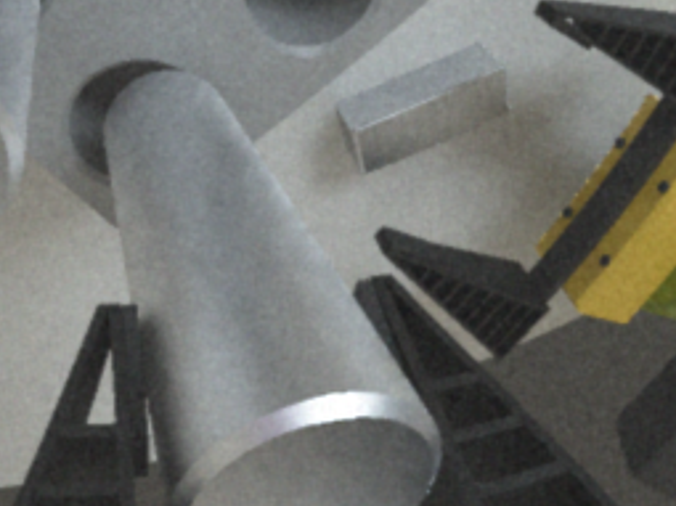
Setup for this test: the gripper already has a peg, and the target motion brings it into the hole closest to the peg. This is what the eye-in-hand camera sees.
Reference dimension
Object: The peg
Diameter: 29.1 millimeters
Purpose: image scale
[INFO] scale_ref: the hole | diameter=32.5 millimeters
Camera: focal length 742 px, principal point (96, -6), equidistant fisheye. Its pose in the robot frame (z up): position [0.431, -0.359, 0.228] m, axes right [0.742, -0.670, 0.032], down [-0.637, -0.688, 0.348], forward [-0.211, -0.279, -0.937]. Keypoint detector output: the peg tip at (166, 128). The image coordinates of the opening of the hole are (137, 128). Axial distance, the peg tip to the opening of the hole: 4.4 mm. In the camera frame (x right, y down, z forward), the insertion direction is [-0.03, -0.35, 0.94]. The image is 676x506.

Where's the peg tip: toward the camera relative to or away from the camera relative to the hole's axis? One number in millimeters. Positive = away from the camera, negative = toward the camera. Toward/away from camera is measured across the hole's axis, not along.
-1
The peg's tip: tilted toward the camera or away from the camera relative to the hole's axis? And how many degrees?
away, 10 degrees
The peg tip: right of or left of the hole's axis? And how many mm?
right, 7 mm
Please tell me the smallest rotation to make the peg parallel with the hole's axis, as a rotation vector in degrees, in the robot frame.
[7, -8, 0]
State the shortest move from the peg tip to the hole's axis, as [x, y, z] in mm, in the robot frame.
[-6.2, 2.6, 0.0]
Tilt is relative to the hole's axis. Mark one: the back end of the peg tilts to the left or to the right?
right
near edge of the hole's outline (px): (125, 68)
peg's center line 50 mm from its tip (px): (206, 231)
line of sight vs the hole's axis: 31 degrees
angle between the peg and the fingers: 19 degrees
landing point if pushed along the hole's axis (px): (164, 119)
